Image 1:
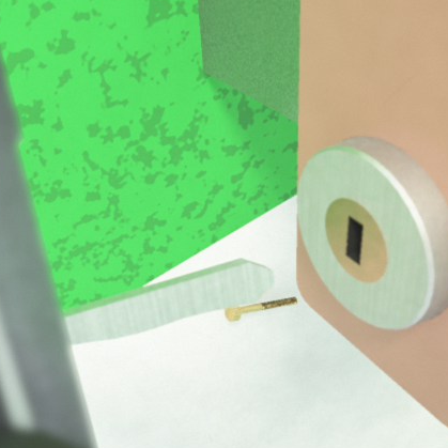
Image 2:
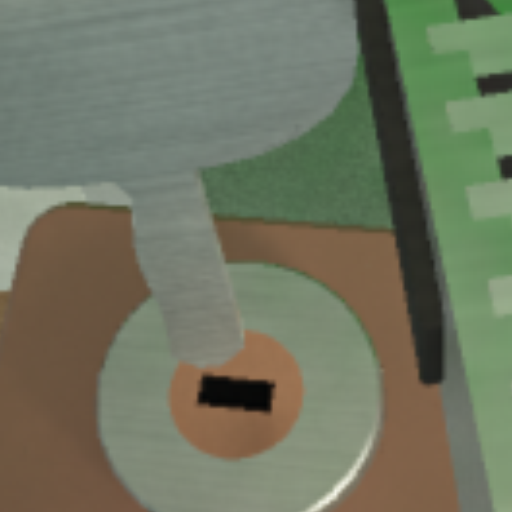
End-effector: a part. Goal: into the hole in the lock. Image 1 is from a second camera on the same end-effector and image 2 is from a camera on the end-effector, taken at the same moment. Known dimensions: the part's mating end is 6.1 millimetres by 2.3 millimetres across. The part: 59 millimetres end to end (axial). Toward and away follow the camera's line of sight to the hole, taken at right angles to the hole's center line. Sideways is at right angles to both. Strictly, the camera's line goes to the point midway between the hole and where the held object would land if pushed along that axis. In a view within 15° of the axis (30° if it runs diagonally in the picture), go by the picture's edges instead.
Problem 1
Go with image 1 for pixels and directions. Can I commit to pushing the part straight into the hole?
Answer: No. Tilt the part's tail end 4.8° toward the bottom of the picture and 2.4° nearer to the camera, pivoting on its tip. Turn it 15.7° clockwise, as seen from its tail end. Then guide it straight in.
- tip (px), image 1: [269, 274]
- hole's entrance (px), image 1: [354, 240]
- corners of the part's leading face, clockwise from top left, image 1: [264, 265], [273, 270], [274, 283], [266, 277]
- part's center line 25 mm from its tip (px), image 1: [88, 327]
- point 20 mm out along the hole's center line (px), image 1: [213, 295]
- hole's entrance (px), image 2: [235, 393]
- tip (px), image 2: [210, 353]
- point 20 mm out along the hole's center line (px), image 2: [190, 318]
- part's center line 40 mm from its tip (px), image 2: [113, 76]
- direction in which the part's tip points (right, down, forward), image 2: [0.11, 0.60, 0.79]
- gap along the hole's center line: 12 mm
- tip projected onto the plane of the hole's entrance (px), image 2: [236, 396]
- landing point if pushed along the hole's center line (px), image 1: [355, 241]

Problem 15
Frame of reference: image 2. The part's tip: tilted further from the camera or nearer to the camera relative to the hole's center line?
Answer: nearer

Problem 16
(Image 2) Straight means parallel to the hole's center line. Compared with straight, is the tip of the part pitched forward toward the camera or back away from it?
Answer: The tip is pitched forward toward the camera.
